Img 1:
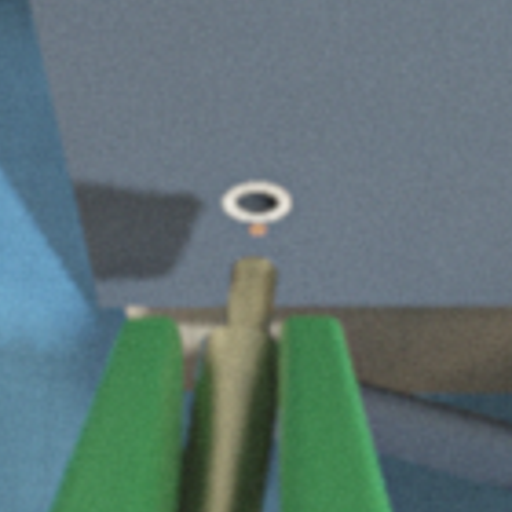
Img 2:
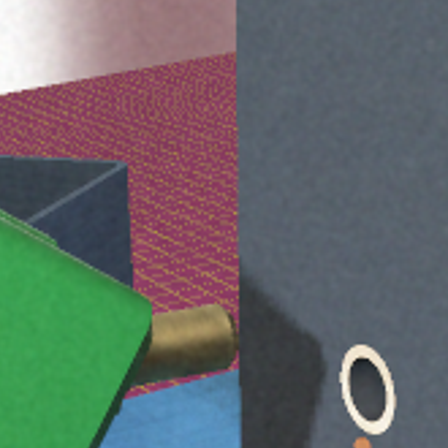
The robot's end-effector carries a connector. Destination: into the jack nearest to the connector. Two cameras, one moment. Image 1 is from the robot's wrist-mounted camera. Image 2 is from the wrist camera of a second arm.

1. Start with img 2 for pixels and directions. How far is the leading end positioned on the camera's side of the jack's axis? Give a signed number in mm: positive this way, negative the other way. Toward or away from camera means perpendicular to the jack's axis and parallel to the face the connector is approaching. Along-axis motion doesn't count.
4
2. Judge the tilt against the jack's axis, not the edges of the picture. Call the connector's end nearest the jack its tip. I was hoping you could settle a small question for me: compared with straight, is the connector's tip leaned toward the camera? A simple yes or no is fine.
Yes
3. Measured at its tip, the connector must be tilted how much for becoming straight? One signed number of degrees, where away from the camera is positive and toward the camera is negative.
+6.0°
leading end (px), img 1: [256, 264]
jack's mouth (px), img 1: [257, 202]
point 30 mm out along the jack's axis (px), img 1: [255, 420]
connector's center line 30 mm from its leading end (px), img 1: [220, 504]
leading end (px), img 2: [229, 335]
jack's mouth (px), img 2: [367, 389]
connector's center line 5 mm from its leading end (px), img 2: [173, 345]
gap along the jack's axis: 14 mm
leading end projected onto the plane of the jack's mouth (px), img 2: [371, 300]
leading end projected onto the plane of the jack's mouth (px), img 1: [257, 164]
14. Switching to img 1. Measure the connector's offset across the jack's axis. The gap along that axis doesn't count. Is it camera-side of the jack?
Yes.
